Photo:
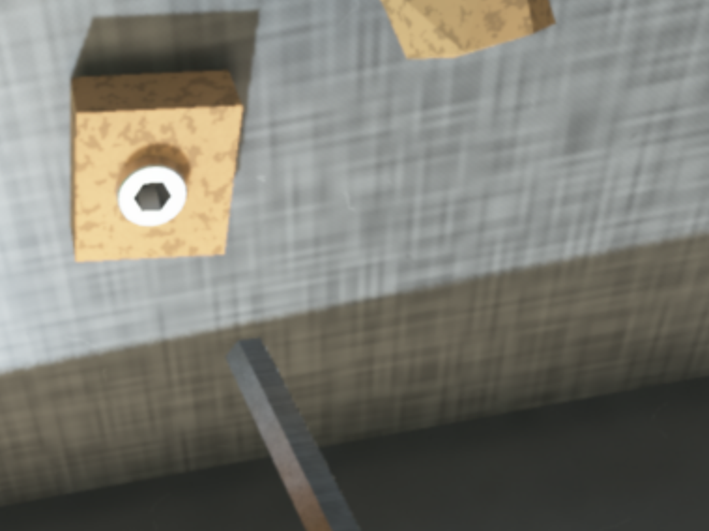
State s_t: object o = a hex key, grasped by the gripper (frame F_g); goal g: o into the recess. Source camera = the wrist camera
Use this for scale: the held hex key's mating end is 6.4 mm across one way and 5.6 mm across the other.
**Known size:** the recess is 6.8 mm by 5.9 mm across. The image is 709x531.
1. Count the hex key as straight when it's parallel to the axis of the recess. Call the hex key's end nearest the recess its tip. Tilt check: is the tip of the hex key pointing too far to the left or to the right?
left
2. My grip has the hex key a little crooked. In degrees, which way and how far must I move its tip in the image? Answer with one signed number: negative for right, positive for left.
-7°
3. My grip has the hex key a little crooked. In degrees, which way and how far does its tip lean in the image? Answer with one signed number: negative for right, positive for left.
7°
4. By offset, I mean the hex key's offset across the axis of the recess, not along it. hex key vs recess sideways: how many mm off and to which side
7.4 mm, right
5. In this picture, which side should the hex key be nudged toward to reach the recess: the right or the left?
It should be nudged toward the left.
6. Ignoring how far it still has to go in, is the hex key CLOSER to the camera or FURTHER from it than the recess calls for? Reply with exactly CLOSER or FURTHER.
FURTHER
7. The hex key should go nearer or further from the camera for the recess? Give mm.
Nearer, 4.4 mm.
